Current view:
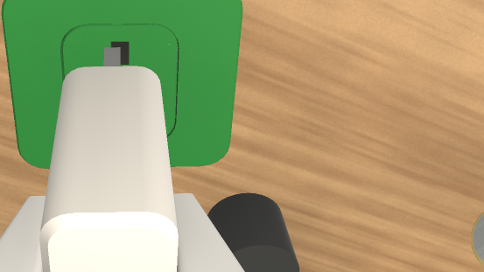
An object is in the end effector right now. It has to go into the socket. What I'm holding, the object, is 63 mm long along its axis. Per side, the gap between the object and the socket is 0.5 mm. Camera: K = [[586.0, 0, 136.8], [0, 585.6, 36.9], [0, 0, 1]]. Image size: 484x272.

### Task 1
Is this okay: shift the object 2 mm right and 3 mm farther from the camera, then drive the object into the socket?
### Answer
Yes. It's already straight, so go ahead.
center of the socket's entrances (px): [120, 87]
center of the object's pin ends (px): [113, 92]
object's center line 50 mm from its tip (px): [111, 239]
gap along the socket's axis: 7 mm
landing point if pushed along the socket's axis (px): [113, 78]
